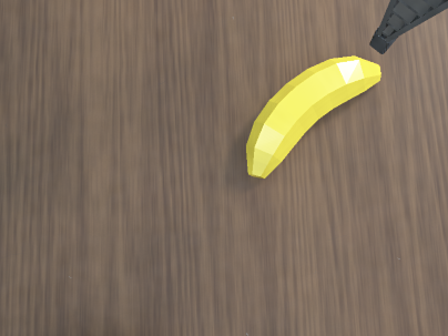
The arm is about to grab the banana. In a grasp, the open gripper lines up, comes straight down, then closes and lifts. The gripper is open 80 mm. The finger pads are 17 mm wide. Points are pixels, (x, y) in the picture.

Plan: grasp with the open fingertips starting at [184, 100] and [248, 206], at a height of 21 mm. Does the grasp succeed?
No.
